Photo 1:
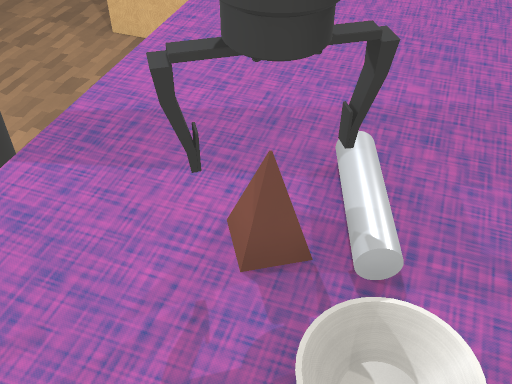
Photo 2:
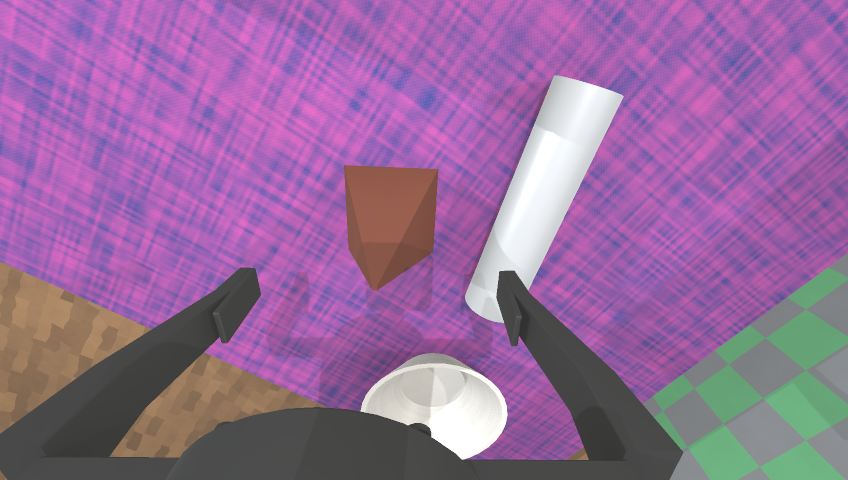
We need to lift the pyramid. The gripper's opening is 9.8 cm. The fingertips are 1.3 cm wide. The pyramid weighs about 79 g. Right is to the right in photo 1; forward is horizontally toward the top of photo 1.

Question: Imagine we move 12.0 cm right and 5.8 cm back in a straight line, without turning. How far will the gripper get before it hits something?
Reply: All the way
